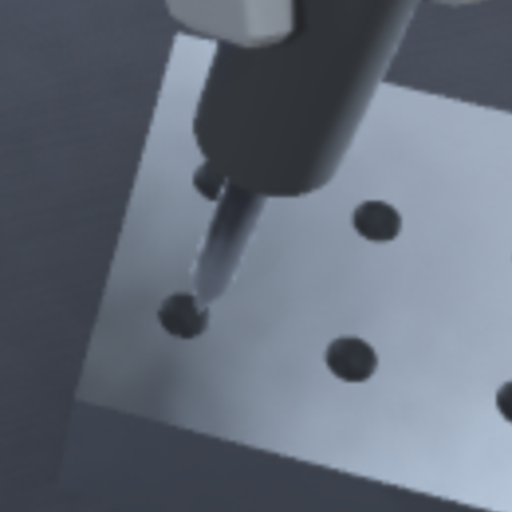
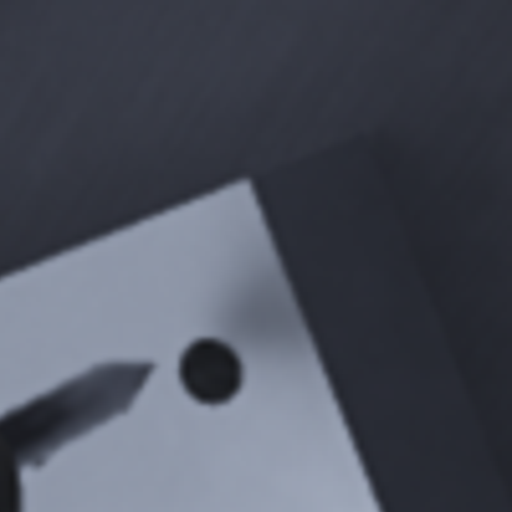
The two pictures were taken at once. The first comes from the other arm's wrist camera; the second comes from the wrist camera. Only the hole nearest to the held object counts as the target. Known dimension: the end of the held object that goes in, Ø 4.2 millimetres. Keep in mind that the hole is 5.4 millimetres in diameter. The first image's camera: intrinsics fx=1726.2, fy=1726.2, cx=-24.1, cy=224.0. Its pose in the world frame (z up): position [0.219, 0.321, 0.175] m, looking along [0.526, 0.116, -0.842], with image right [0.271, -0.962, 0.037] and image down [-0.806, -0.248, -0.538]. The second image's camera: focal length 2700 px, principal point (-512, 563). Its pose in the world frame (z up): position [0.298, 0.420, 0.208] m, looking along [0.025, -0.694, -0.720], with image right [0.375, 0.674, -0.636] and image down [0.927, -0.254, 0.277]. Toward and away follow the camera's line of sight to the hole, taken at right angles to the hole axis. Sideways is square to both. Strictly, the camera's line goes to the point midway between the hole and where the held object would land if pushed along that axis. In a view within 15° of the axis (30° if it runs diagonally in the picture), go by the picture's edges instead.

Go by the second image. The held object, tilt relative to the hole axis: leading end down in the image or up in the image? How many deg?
up, 1°

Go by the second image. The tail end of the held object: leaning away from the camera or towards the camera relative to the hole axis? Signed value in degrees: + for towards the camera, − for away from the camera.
-3

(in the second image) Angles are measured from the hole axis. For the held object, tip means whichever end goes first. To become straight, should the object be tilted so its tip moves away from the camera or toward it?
It should be tilted so its tip moves away from the camera.

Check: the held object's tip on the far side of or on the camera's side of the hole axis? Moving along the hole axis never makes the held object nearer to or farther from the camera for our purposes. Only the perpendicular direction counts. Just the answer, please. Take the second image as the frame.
far side

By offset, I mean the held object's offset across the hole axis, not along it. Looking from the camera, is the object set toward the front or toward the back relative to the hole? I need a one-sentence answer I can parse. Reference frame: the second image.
It is set toward the back.

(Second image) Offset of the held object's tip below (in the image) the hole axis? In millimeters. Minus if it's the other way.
-2

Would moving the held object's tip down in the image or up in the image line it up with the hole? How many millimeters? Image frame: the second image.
down, 2 mm
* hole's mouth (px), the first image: (184, 315)
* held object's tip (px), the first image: (199, 309)
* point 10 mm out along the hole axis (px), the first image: (198, 264)
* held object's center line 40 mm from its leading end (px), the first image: (301, 53)
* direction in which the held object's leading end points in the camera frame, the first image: [-0.10, 0.55, 0.83]
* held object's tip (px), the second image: (151, 365)
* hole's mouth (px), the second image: (210, 371)
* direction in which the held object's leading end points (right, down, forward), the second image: [0.66, -0.32, 0.68]
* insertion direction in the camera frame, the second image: [0.64, -0.28, 0.72]
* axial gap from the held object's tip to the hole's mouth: 6 mm
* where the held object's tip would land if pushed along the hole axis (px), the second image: (186, 348)
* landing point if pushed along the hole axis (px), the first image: (190, 337)

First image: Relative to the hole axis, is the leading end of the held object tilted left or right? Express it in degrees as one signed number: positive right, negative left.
-3

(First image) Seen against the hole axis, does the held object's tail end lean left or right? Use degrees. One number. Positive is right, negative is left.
+3

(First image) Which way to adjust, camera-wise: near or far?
Far.
